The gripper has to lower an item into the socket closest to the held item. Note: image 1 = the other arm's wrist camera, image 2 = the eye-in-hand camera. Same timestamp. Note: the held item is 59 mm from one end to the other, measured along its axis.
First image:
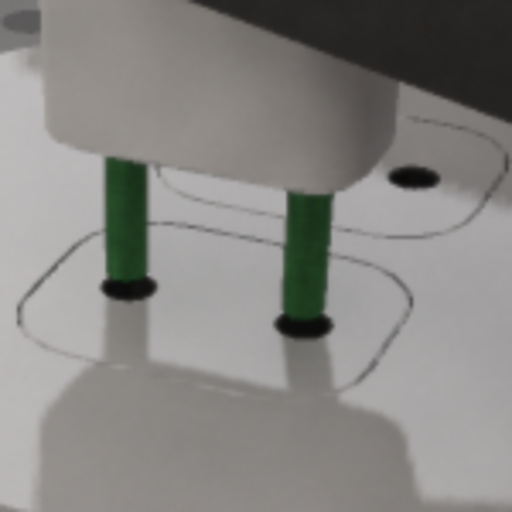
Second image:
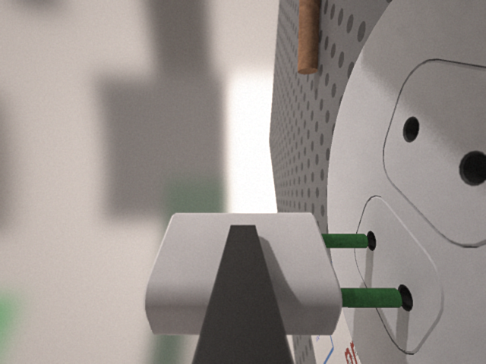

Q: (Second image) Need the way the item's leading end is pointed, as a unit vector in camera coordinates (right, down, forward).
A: [1.00, 0.00, -0.01]
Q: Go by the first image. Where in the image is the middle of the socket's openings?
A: (215, 305)
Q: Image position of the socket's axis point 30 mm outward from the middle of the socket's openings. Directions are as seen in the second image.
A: (275, 265)
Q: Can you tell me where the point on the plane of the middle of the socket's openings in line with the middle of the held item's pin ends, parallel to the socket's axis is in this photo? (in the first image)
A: (213, 306)
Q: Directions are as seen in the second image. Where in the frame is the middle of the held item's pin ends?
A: (380, 266)
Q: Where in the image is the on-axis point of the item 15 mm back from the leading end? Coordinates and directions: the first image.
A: (217, 148)
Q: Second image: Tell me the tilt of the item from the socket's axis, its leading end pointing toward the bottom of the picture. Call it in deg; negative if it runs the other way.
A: 0
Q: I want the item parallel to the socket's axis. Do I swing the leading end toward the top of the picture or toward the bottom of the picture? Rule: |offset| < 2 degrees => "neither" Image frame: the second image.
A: neither
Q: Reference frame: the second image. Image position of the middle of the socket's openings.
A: (386, 265)
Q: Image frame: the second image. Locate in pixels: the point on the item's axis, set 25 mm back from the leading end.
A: (288, 266)
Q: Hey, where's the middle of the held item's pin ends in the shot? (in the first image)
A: (213, 293)
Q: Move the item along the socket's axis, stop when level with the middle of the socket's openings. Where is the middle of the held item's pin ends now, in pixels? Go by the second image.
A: (385, 266)
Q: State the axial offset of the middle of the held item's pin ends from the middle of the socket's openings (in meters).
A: 0.0014 m
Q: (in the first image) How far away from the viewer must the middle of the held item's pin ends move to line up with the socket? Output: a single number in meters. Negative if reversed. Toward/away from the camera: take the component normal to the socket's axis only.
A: 0.0002
